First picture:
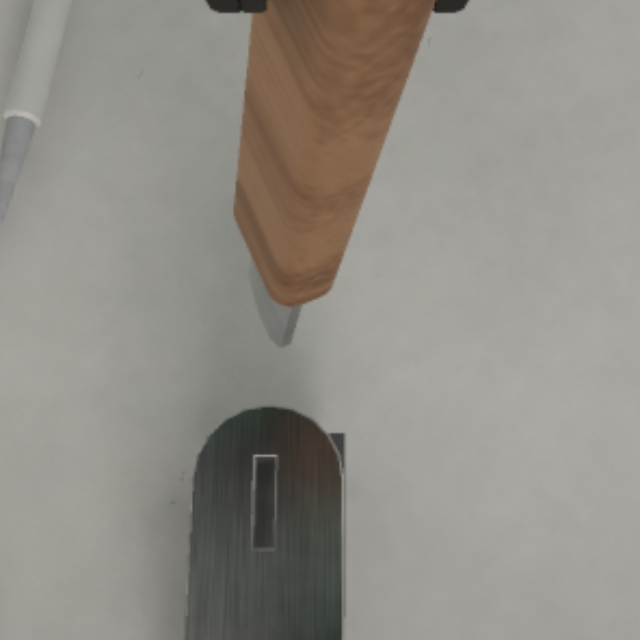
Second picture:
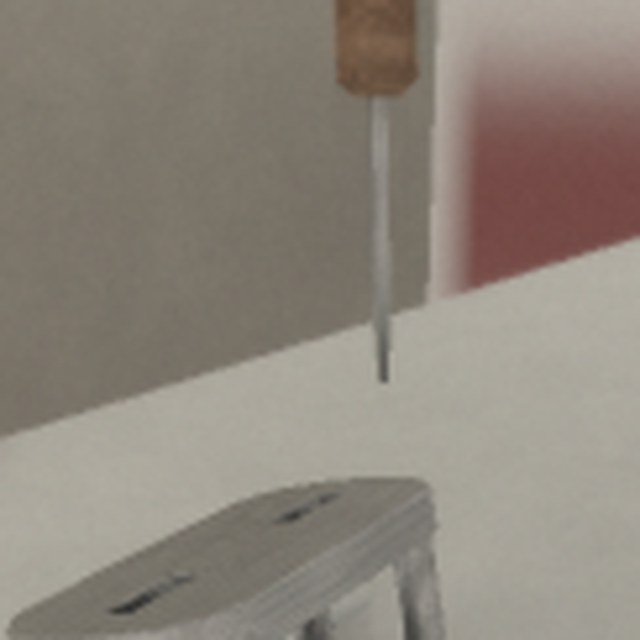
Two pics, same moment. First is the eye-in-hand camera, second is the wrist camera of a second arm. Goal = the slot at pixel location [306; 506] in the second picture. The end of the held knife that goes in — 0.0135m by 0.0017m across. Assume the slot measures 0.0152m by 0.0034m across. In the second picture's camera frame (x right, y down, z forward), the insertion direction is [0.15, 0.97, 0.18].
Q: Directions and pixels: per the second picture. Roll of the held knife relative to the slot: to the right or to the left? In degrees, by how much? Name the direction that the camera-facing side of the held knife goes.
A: 25° right
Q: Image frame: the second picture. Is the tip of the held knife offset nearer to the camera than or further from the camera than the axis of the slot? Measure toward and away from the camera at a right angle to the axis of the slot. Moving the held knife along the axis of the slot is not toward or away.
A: further
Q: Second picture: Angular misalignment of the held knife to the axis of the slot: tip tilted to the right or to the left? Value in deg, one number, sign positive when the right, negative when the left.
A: -7
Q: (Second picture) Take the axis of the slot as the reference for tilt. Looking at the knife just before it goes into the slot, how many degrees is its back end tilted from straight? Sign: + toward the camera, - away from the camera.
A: +2°
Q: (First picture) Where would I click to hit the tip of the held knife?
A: (266, 324)
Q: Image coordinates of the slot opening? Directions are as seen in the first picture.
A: (264, 501)
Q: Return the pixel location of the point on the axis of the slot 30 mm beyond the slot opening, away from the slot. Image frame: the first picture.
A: (251, 471)
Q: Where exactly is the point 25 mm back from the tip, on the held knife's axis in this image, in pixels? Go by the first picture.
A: (276, 274)
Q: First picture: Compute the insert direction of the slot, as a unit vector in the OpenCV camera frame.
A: [0.00, 0.40, 0.92]
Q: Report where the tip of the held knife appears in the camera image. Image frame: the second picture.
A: (382, 380)
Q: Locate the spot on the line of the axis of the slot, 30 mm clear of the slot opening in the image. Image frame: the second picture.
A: (267, 251)
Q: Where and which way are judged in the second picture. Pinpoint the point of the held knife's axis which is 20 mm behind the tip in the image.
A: (379, 224)
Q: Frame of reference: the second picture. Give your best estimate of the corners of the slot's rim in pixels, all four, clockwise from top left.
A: (266, 522), (318, 493), (344, 491), (293, 520)
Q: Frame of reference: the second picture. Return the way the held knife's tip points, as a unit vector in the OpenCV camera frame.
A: [0.04, 0.97, 0.22]
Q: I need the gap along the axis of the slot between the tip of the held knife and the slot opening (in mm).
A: 10
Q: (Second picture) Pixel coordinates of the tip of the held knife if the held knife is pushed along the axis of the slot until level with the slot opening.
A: (393, 458)
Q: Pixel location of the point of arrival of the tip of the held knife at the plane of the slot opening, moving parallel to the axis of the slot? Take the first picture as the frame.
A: (269, 341)
